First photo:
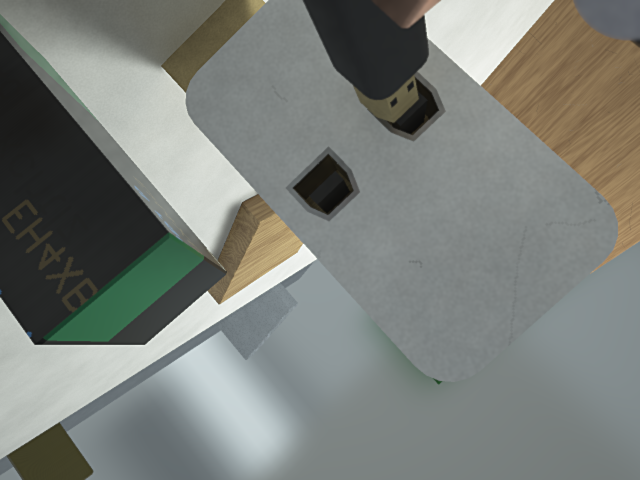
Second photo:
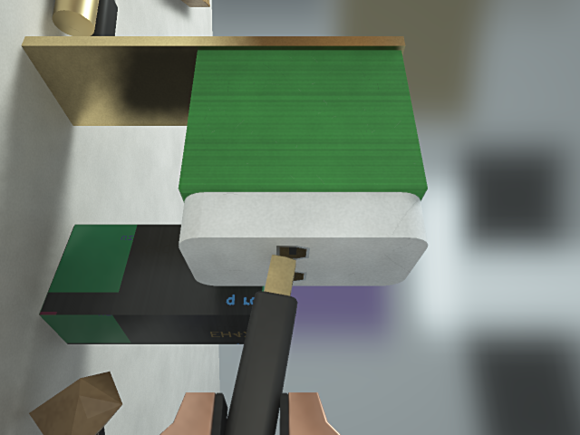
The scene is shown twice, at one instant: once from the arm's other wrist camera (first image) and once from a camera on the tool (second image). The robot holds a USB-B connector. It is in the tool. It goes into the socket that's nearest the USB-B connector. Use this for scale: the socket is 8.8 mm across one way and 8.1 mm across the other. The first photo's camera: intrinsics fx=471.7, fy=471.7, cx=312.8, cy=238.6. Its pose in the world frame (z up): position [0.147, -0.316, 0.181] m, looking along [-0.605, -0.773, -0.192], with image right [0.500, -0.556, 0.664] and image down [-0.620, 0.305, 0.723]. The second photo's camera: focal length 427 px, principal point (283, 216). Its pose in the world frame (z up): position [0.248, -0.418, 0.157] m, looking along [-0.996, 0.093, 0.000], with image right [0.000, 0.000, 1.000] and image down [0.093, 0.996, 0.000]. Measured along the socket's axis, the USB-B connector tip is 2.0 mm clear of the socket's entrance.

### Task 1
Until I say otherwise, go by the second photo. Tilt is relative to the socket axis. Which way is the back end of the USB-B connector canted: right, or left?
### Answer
It's canted left.
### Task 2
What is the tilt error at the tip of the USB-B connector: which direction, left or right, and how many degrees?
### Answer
Right, 10°
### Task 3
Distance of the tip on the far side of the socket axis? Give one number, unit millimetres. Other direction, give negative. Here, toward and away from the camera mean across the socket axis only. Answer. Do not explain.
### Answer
1.6
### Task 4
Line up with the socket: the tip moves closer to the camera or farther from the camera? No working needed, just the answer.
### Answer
Closer
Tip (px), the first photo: (391, 98)
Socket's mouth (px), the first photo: (409, 107)
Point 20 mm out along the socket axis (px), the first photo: (412, 51)
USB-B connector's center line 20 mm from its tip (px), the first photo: (369, 22)
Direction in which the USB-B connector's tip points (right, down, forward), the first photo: [0.30, 0.22, 0.93]
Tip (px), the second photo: (284, 261)
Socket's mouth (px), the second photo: (292, 253)
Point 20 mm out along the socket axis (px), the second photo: (293, 318)
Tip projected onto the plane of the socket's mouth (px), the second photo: (284, 255)
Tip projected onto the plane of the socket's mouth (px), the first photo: (391, 103)
